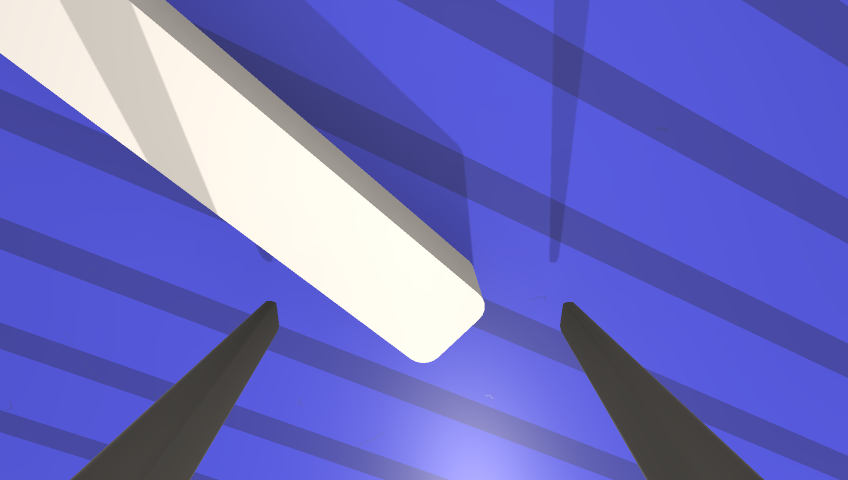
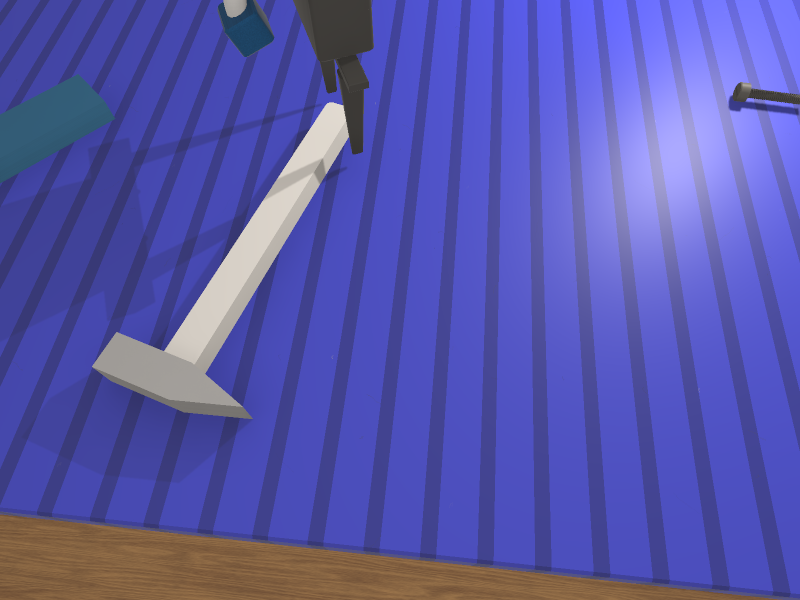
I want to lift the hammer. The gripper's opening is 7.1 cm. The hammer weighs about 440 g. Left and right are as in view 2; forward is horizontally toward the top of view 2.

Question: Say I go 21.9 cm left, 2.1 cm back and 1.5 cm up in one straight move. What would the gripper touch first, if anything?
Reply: The hammer
